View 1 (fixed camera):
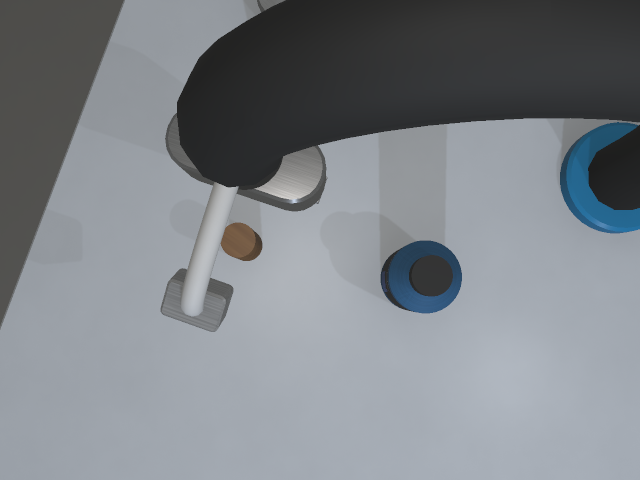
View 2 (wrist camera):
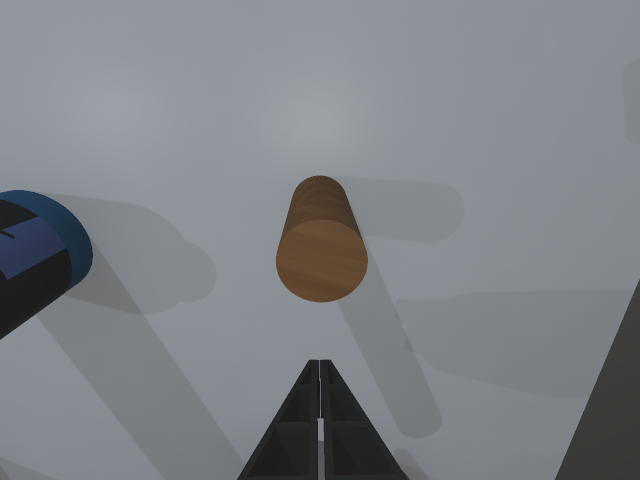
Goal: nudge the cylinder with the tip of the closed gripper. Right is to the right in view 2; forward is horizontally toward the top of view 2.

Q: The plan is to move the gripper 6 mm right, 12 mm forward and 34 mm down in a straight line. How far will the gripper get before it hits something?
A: All the way
